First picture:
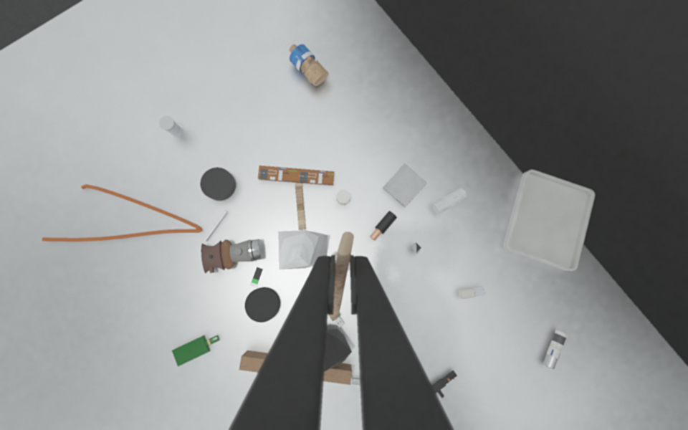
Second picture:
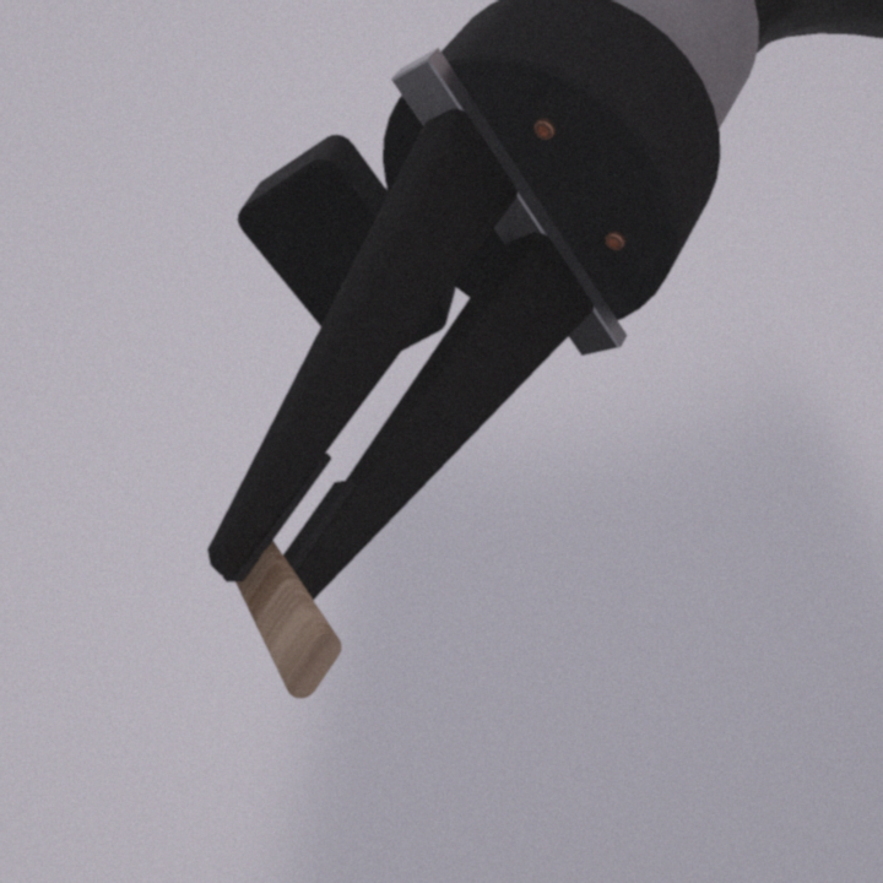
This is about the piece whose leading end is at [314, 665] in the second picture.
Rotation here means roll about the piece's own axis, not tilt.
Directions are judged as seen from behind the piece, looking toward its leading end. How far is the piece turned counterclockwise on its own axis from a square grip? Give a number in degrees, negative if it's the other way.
-14

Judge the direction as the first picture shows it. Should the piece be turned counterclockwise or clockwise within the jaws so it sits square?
counterclockwise

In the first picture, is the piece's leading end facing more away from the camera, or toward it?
away

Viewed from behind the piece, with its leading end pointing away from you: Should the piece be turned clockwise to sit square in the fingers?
no

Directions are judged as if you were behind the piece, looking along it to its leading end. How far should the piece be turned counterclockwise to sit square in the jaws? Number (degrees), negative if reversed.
14
